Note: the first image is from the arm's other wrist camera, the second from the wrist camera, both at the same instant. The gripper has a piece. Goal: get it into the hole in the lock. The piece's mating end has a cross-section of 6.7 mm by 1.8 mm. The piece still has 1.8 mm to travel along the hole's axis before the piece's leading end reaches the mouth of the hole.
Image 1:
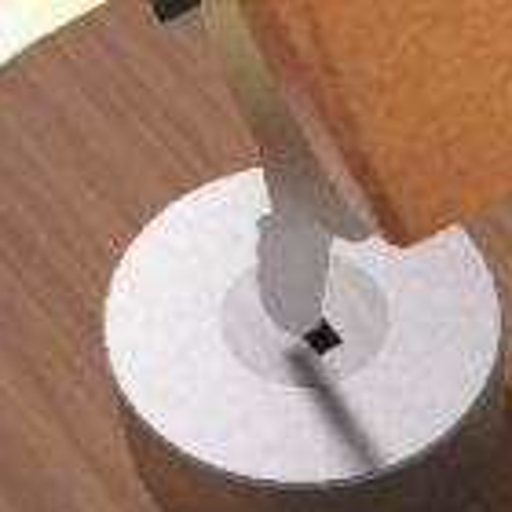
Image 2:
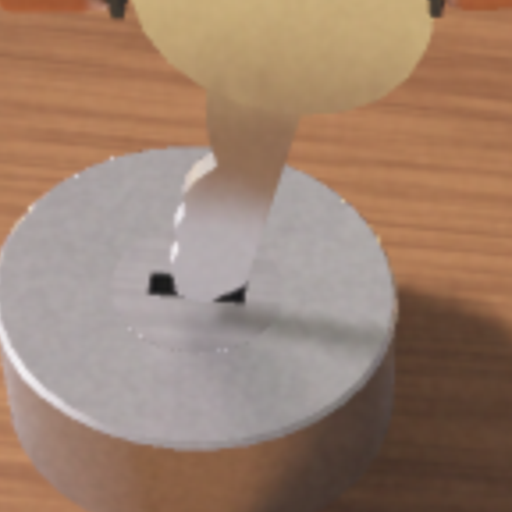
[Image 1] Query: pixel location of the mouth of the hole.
[304, 317]
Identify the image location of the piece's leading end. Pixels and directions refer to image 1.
[281, 313]
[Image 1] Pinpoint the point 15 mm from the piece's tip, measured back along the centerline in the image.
[292, 211]
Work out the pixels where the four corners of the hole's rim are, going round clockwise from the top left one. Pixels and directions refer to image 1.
[264, 292], [290, 278], [345, 342], [319, 357]
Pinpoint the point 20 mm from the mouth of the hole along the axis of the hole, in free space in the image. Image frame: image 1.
[282, 128]
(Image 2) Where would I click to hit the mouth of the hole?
[197, 288]
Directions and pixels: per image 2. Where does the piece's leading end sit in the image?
[193, 290]
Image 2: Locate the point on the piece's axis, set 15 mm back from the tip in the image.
[235, 149]
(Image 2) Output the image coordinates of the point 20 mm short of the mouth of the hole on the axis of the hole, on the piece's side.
[185, 84]
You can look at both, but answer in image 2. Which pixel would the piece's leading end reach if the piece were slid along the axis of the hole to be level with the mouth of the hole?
[194, 306]
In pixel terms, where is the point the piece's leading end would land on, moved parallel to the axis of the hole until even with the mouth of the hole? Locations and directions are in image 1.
[283, 328]
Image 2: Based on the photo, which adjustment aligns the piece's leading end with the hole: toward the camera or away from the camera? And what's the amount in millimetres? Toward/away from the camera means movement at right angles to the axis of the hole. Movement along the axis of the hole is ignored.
1.9 mm away
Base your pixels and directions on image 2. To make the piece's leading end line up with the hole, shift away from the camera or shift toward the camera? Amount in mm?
1.9 mm away
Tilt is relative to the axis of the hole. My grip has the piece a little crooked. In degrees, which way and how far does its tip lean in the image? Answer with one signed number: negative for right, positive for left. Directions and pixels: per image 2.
13°
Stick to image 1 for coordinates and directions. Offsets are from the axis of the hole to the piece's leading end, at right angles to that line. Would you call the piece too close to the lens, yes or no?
Yes
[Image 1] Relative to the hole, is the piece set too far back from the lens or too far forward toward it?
Too far forward toward the lens, 0.9 mm.
